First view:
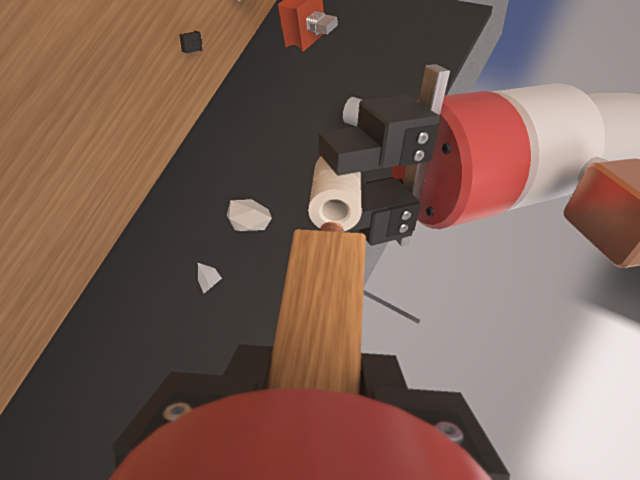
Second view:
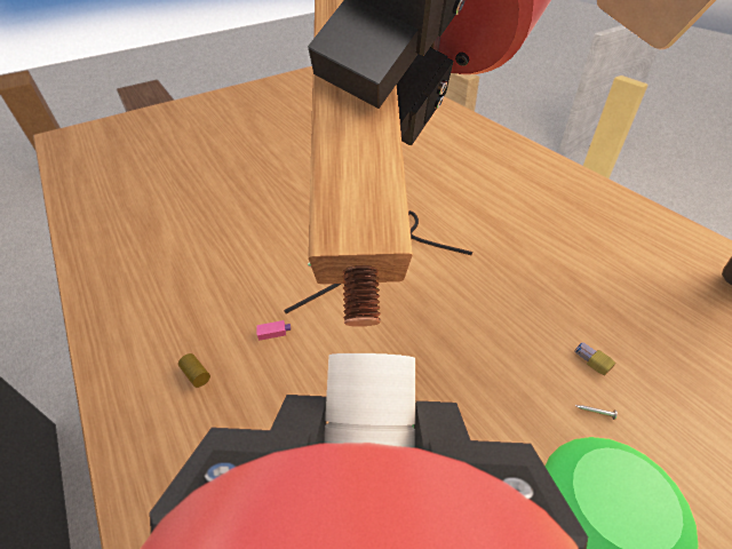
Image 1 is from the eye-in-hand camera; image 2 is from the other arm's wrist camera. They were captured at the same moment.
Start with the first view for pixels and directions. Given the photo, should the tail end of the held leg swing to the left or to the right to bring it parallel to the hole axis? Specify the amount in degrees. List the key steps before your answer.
Tip at (331, 230)
50 mm back along its center line: (320, 340)
If it were straight, that would be at (324, 334)
The difference has a component of 4.2 px to the left
At about 3.27 px/mm, that's 4.2 / 3.27 = 1.3 mm
Its tail end leans asin(1.3 / 50) = 1° that way, so its tip points to the right
=> right, 1°
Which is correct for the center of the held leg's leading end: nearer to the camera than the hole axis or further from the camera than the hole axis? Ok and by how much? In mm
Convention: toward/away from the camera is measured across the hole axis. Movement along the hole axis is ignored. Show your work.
The first view: tip at (331, 230), hole at (334, 211)
The second view: tip at (362, 323), hole at (371, 357)
Let g be the gap along the axis, d the offset away from the first view's camera, and s the offset to the right in the first view
s ≈ -0.7 mm
In the first view it looks 7.3 mm out along the axis: 0.59 g + 0.81 d = 7.3
In the second view it looks 8.5 mm out along the axis: 1.0 g + 0.07 s = 8.5
Solving: g = 8.5 mm, d = 2.8 mm
=> further, 2.8 mm
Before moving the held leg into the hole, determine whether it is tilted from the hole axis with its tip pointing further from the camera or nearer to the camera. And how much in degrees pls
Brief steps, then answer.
If it were straight, the held leg would be seen about 39° from end-on
It's seen about 43° from end-on
Its tail end leans 43 - 39 = 4° further from the camera, so its tip points nearer to the camera
=> nearer, 4°
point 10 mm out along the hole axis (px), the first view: (333, 226)
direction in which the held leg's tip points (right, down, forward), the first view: [0.09, -0.70, 0.71]
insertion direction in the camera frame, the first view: [0.07, -0.65, 0.76]
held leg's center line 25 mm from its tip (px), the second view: (359, 234)
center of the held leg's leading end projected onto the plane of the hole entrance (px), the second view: (361, 357)
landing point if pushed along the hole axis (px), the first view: (332, 217)
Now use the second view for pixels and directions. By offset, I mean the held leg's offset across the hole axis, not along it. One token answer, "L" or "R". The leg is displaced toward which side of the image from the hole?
L
